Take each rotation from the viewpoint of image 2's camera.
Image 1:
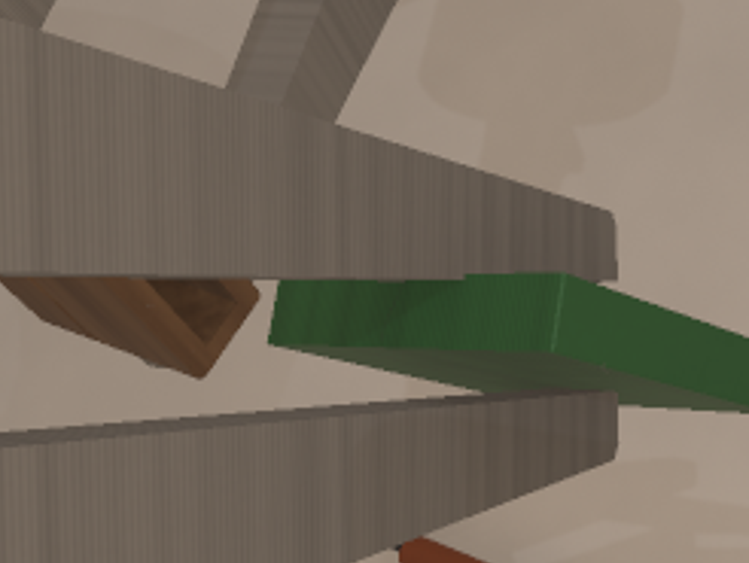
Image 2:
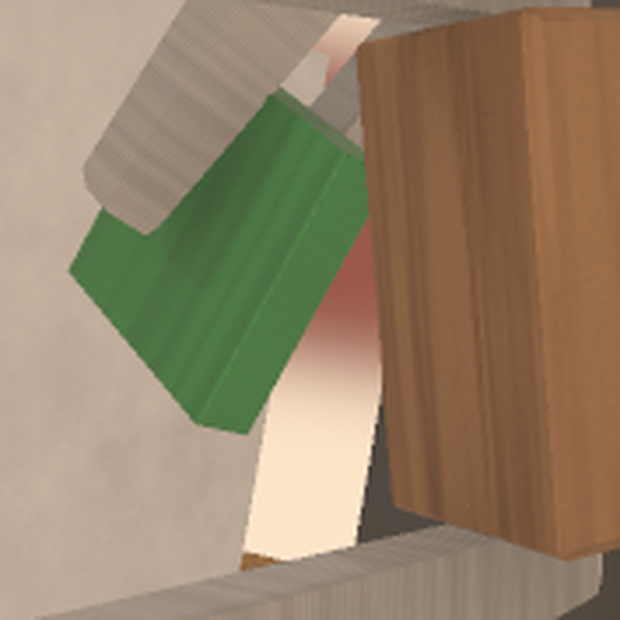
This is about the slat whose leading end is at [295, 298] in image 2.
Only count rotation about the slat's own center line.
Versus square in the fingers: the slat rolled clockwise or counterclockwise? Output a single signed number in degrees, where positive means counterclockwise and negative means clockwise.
+13

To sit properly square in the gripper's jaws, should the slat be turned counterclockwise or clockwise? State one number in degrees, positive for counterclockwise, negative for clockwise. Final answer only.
-13
